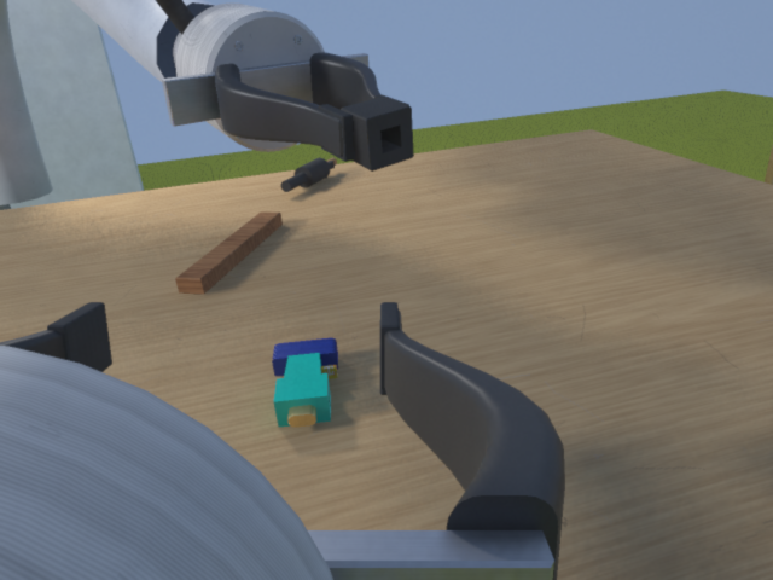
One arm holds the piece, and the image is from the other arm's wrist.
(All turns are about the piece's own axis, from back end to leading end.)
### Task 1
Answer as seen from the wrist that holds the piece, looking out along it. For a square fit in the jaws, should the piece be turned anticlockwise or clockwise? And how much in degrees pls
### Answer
anticlockwise, 4.6°
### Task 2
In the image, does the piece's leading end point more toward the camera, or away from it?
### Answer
toward
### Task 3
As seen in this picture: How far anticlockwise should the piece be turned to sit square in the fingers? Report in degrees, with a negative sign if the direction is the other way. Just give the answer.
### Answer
-4.6
